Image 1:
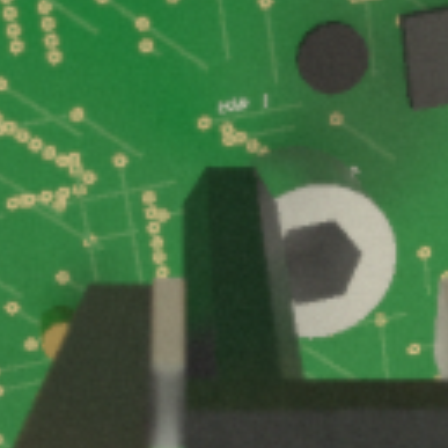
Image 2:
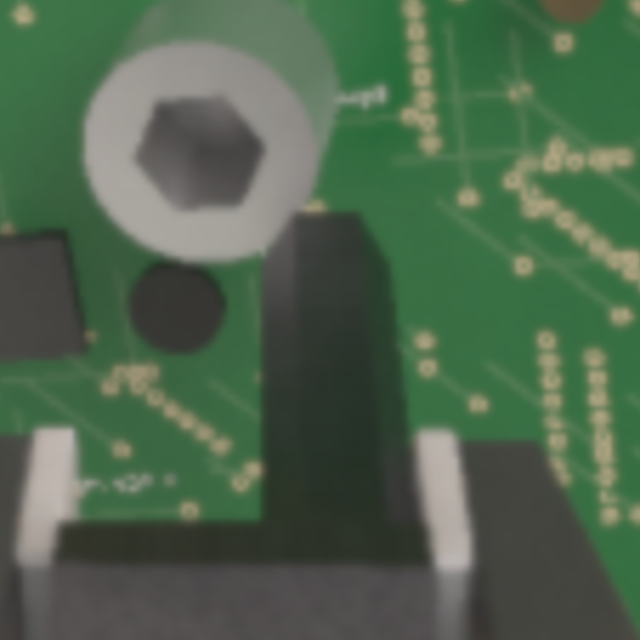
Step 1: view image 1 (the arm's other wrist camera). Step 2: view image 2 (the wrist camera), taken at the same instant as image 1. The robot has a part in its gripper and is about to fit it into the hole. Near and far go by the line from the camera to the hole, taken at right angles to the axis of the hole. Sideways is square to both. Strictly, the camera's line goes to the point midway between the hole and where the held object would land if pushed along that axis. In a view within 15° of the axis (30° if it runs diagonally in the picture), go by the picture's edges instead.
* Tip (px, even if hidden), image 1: (229, 202)
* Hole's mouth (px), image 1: (316, 262)
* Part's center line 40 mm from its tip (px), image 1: (247, 412)
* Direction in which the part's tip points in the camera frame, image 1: [-0.05, -0.38, 0.92]
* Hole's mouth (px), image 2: (199, 153)
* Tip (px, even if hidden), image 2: (324, 261)
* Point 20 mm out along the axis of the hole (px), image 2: (145, 282)
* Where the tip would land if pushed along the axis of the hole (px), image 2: (326, 257)
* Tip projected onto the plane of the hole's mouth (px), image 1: (228, 199)
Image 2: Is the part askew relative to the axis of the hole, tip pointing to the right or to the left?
Left
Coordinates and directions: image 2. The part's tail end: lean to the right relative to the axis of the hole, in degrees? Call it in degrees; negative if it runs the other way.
8
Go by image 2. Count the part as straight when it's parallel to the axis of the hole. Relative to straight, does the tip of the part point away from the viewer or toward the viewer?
away
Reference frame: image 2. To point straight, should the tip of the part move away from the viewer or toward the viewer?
toward
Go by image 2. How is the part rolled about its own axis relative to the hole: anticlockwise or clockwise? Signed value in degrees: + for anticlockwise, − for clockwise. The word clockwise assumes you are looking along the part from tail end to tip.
-9
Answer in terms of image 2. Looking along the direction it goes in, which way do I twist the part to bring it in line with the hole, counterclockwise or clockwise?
Twist it 9° counterclockwise.
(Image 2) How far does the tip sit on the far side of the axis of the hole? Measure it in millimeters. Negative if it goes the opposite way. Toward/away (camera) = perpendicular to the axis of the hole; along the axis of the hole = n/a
4.2
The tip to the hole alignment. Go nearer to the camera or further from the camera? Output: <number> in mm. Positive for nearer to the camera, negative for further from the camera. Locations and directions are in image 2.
4.2
